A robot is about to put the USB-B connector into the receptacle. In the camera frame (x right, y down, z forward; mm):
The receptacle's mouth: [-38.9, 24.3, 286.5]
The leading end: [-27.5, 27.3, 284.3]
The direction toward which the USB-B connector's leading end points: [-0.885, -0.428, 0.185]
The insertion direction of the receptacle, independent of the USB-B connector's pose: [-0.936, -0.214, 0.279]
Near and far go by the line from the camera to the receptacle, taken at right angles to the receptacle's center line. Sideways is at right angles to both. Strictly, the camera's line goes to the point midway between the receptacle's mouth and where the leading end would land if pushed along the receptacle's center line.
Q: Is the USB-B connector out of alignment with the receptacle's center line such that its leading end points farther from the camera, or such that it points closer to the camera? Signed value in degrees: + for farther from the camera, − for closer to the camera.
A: -7

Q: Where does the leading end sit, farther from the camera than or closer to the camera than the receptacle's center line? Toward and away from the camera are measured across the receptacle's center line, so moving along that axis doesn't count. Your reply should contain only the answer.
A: farther

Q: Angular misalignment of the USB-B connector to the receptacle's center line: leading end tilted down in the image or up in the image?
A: up
